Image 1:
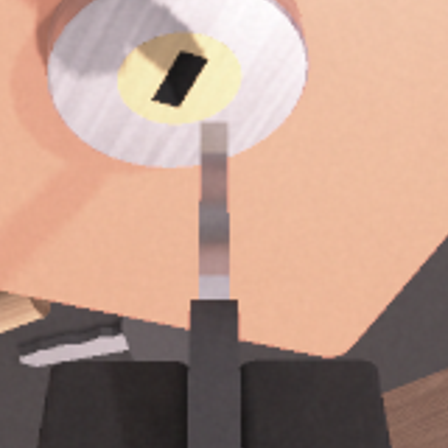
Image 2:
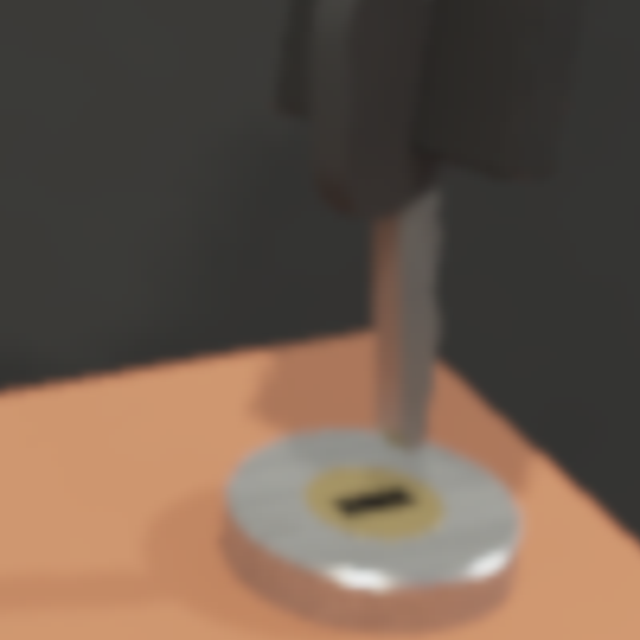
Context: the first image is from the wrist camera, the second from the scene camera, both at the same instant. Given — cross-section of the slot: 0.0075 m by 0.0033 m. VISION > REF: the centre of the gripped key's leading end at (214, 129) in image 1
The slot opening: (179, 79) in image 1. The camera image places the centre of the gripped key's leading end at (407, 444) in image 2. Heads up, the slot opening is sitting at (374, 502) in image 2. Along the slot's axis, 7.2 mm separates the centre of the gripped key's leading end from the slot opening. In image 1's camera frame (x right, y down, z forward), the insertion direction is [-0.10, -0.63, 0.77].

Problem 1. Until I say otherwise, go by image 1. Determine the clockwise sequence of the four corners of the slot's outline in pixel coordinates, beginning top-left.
(180, 49), (209, 58), (179, 108), (150, 100)
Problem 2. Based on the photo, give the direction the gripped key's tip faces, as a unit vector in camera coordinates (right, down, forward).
[-0.01, -0.66, 0.75]
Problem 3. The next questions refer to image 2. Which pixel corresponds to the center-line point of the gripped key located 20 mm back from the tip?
(409, 241)
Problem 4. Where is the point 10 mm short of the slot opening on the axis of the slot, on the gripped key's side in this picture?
(386, 403)
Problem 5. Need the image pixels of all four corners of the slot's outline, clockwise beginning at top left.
(329, 500), (400, 487), (418, 504), (347, 518)
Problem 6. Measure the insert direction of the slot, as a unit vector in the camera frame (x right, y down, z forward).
[-0.10, 0.96, 0.26]
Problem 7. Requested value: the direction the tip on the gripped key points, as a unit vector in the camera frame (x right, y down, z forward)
[0.01, 0.97, 0.24]
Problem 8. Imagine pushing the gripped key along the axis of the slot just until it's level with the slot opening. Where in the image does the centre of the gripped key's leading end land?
(398, 515)
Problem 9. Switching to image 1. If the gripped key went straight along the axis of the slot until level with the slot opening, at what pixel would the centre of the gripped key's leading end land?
(207, 79)
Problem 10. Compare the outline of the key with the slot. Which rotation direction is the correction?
Clockwise
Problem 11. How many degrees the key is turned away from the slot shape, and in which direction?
26° counterclockwise
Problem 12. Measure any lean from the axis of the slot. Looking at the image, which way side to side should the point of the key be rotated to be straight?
Left
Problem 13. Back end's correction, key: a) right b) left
a
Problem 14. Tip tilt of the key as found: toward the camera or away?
As found, the tip is tilted 2° toward the camera.
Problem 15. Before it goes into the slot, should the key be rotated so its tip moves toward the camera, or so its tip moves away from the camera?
It should be rotated so its tip moves away from the camera.
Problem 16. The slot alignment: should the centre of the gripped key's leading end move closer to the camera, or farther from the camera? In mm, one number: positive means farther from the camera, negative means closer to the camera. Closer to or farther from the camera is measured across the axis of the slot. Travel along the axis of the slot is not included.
-0.5
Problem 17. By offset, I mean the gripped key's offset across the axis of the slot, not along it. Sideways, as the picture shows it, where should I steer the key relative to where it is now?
Further left
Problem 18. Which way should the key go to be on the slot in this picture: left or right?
left
